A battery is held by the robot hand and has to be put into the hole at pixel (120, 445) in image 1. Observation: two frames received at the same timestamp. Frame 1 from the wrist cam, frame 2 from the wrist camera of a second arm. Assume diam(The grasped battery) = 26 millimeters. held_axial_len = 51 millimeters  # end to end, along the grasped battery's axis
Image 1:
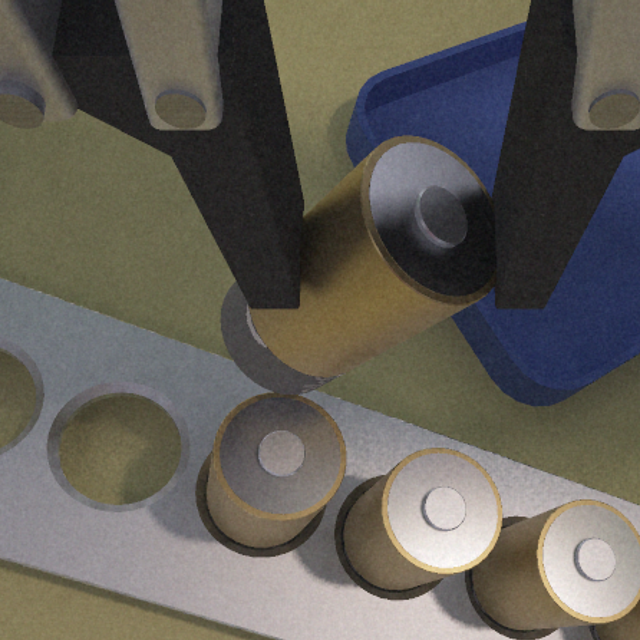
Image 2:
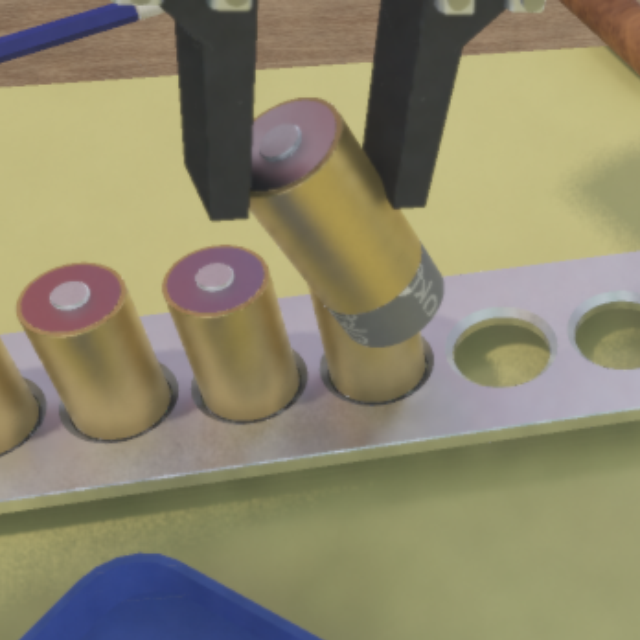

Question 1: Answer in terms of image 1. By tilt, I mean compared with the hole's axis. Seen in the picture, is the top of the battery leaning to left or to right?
right
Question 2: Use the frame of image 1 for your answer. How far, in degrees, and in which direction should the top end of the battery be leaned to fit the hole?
19° to the left
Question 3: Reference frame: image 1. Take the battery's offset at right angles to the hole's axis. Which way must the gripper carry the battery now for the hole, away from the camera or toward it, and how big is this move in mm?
Toward the camera, 13.5 mm.
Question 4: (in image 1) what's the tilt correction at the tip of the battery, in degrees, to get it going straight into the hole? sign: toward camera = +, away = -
+2°
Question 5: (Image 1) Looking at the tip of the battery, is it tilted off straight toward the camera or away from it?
Away
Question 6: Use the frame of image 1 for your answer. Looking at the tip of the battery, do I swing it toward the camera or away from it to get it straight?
Toward
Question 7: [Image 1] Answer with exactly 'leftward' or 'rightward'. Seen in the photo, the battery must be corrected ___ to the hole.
leftward
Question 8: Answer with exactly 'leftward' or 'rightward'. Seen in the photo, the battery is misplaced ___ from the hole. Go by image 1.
rightward
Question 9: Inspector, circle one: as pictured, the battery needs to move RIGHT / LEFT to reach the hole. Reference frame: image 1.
Left
